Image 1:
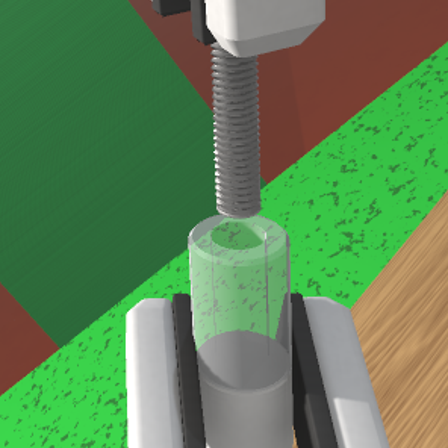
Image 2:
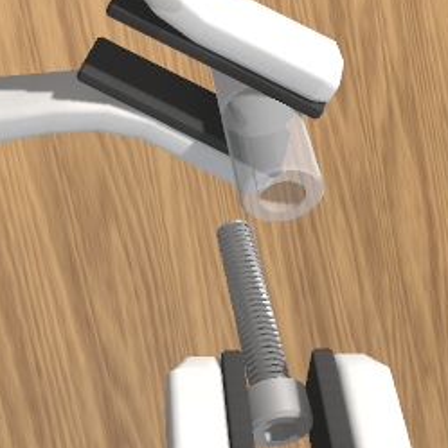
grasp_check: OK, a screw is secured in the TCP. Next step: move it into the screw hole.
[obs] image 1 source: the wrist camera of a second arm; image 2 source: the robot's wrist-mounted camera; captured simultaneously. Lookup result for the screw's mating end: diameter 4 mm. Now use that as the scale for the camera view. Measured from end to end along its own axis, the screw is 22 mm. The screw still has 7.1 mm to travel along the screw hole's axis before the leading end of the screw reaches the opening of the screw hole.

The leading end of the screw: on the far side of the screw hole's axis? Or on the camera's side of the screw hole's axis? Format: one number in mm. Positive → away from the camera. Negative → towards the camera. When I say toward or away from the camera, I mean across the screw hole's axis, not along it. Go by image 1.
-8.1

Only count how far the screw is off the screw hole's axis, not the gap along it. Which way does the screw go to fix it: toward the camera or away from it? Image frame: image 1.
Away from the camera, 8.1 mm.
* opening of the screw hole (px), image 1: (238, 235)
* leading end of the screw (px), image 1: (238, 209)
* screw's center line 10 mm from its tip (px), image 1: (235, 100)
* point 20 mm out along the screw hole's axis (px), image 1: (231, 41)
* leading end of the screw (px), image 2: (234, 230)
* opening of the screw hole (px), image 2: (282, 196)
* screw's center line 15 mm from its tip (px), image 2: (263, 358)
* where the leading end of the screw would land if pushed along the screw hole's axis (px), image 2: (223, 180)
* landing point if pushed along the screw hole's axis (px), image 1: (241, 281)

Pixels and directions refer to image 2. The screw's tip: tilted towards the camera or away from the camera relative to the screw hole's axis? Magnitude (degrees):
1.2° towards
